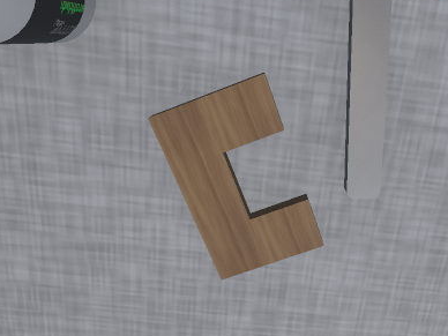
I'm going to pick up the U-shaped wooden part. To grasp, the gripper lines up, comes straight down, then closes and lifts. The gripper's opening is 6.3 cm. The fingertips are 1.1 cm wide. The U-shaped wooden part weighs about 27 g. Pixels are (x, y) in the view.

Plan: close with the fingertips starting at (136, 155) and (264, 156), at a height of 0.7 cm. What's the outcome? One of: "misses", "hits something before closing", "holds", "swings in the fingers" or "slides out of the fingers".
holds
